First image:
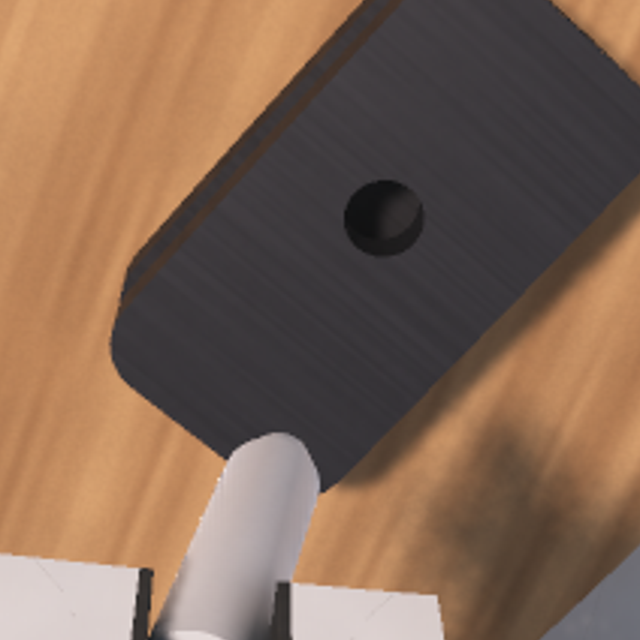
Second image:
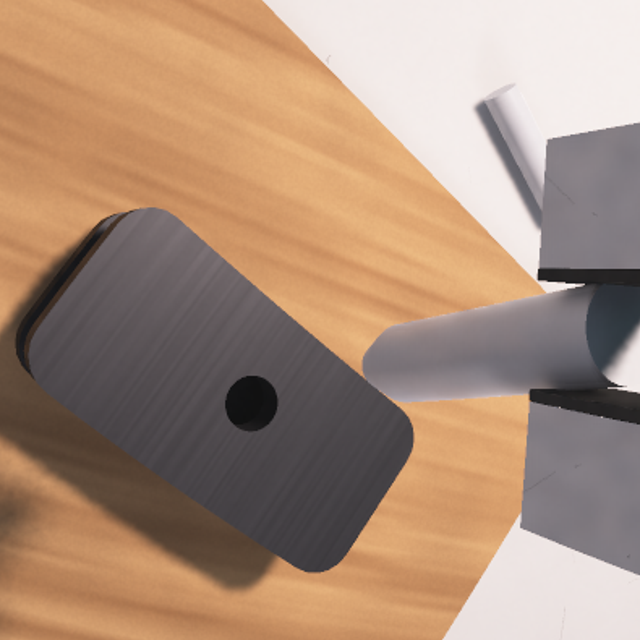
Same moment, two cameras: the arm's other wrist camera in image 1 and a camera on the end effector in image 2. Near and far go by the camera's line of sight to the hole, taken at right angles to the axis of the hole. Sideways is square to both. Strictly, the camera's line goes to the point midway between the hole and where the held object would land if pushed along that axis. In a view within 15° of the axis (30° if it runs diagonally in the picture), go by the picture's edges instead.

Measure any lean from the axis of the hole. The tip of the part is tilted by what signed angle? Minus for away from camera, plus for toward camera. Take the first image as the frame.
-2°

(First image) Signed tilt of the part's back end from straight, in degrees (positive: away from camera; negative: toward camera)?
-2°

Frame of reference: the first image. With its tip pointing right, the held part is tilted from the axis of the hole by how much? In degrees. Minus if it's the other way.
9

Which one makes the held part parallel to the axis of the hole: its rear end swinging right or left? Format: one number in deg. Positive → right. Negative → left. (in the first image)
9

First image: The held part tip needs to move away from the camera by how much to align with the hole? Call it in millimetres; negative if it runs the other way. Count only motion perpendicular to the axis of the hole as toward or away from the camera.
-3.7

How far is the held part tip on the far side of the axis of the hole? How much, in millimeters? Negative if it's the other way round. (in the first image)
3.7

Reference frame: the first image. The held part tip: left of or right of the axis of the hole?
left
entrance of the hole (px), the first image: (384,218)
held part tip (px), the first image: (280,458)
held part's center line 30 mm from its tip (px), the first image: (225,604)
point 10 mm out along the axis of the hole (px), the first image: (389,241)
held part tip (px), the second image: (382,365)
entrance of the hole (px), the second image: (251,403)
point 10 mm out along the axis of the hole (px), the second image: (271,411)
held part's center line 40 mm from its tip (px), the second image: (605,335)
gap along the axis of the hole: 62.6 mm
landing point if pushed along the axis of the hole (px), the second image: (220,329)
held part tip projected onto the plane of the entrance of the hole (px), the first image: (275,258)
